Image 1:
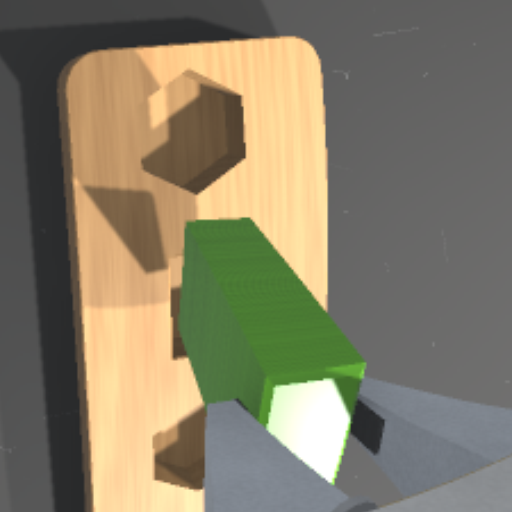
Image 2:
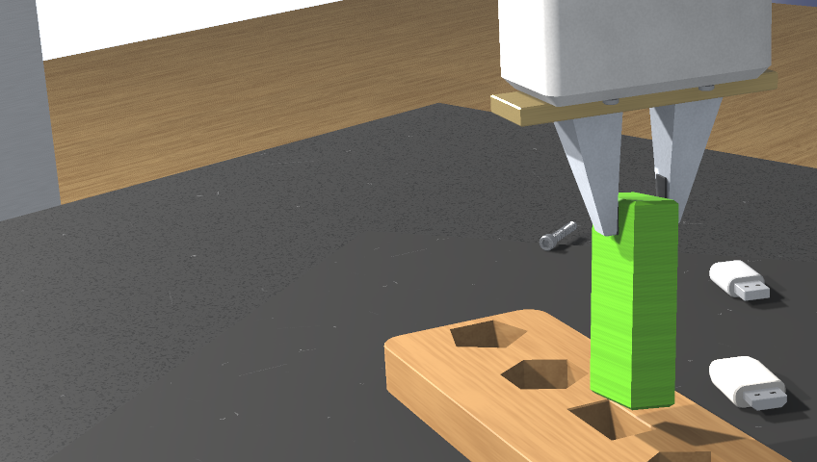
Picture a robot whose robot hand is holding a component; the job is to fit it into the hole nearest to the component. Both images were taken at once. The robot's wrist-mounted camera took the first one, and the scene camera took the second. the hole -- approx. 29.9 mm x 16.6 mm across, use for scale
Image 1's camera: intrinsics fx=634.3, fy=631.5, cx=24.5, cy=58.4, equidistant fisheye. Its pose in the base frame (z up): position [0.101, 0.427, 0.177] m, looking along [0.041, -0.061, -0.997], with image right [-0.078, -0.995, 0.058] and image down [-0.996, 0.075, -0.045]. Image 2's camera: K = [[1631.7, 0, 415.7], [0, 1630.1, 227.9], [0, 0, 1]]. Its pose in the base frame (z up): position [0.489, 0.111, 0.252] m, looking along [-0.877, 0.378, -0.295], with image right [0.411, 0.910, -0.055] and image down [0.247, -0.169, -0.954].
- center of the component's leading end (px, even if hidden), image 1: x=212, y=272
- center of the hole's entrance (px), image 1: x=200, y=305
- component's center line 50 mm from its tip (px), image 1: x=270, y=384
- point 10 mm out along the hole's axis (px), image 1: x=212, y=317
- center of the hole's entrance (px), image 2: x=610, y=418
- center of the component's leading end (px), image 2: x=631, y=399
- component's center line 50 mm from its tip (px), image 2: x=633, y=253
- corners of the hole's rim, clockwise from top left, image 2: x=568, y=409, x=609, y=399, x=654, y=429, x=612, y=439
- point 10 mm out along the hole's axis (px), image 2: x=610, y=392
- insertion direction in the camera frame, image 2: [0.05, 0.95, 0.29]
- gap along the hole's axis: 11.9 mm
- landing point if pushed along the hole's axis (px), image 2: x=631, y=432
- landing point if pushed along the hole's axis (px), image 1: x=197, y=260
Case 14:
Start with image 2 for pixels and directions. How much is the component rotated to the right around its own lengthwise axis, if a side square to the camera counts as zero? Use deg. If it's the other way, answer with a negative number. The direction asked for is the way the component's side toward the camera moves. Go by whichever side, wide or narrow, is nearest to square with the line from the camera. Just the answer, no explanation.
+28
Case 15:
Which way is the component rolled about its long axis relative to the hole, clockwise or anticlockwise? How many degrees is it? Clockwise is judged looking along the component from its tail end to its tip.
clockwise, 3°
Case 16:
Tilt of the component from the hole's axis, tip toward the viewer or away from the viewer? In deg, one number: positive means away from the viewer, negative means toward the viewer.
-10
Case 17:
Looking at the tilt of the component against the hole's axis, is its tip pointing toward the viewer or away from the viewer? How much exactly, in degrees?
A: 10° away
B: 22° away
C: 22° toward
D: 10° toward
D
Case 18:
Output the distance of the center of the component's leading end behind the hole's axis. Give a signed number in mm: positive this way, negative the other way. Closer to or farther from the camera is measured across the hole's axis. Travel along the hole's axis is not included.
-11.1
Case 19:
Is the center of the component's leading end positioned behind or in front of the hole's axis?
in front
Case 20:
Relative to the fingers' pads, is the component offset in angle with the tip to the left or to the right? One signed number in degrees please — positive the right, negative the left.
-7
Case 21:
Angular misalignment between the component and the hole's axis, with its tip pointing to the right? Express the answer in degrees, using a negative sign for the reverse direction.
-2
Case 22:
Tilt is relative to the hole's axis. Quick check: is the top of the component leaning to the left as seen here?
No.
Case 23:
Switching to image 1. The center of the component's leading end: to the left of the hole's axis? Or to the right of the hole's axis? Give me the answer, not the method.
left
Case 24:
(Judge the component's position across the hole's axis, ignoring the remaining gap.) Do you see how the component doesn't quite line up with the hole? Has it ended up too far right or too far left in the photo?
It's ended up too far left.
